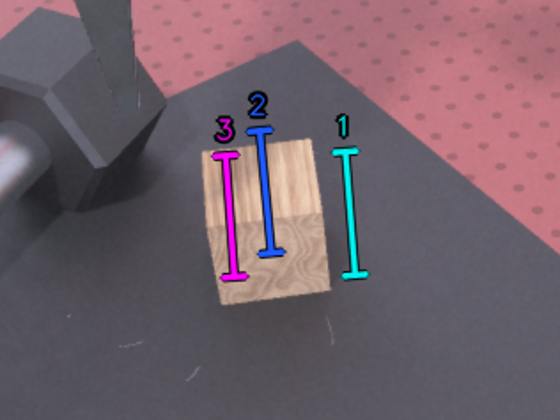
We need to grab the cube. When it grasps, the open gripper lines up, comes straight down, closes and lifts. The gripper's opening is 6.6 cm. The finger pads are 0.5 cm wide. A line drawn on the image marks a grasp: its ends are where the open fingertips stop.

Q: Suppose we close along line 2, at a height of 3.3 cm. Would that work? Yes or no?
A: Yes
